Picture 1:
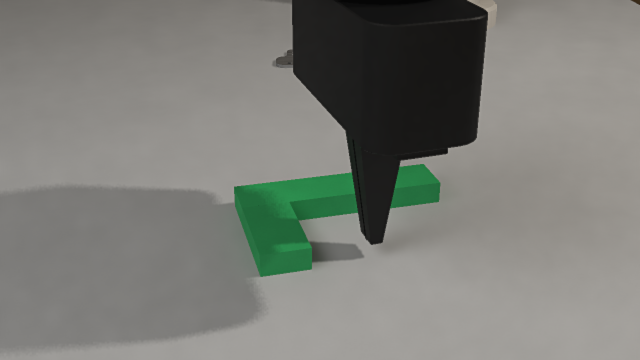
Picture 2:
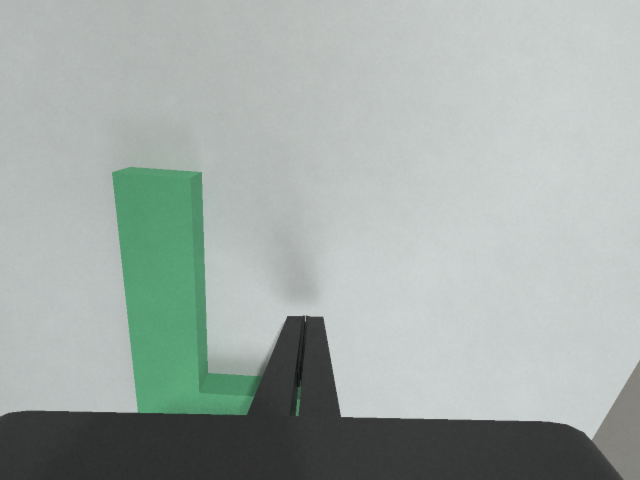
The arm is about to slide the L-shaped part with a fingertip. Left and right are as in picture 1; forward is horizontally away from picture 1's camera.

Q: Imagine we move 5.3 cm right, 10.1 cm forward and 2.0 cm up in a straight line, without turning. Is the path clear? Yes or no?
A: Yes
